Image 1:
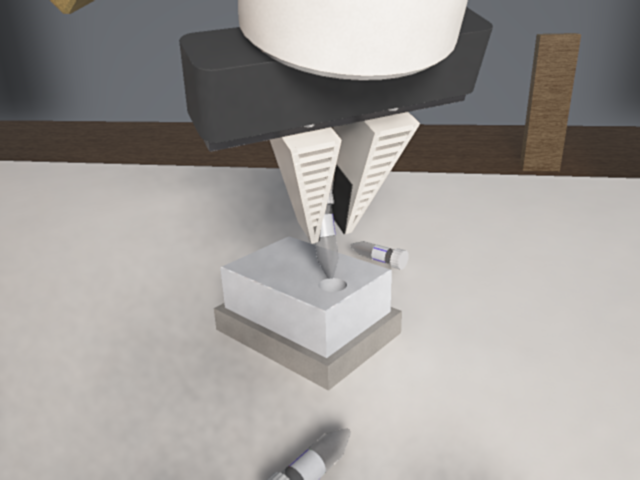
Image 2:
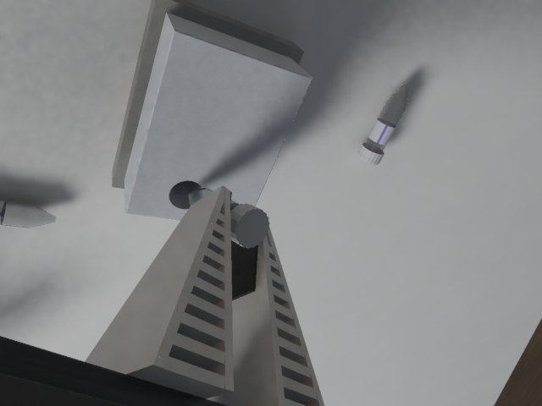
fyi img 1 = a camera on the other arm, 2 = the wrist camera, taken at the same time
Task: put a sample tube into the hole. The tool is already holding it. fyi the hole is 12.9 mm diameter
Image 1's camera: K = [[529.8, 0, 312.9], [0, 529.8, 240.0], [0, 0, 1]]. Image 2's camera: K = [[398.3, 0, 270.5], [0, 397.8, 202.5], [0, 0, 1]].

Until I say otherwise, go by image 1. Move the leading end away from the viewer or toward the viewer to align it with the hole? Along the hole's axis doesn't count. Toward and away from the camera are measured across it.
Toward
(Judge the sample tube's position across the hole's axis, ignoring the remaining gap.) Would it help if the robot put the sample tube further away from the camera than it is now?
No
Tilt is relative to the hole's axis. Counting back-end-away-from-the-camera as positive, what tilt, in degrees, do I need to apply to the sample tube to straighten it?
-25 degrees
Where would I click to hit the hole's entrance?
(332, 284)
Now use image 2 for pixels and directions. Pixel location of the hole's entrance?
(186, 195)
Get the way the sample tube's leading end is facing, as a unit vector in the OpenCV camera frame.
[-0.61, -0.27, 0.74]
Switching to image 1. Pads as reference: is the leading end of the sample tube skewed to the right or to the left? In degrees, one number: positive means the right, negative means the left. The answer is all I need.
-7
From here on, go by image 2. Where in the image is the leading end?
(191, 195)
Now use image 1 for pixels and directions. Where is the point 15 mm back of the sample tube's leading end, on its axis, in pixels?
(326, 245)
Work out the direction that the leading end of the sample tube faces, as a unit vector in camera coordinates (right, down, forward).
[0.14, 0.99, -0.02]
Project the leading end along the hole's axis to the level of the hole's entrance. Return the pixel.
(330, 282)
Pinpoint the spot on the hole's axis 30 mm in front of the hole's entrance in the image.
(331, 222)
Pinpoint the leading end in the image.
(330, 278)
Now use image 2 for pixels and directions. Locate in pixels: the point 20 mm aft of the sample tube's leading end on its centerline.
(219, 210)
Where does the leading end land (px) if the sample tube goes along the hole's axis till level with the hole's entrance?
(190, 191)
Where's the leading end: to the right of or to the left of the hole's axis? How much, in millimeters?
Right, 1.7 mm
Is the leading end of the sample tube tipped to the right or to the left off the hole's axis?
Left
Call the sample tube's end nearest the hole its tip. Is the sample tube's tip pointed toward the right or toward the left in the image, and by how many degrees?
Toward the left, 22°
